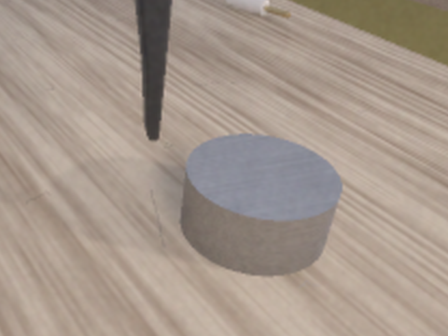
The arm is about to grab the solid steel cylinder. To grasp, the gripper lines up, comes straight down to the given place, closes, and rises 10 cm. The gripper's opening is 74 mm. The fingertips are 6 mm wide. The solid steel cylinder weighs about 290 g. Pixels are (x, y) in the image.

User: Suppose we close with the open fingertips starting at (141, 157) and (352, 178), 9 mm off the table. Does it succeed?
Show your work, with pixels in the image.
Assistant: Way in: clear.
The fingers overlap it by 13 mm from their tips.
They only catch its edge, so the first finger pushes it aside.
Answer: No
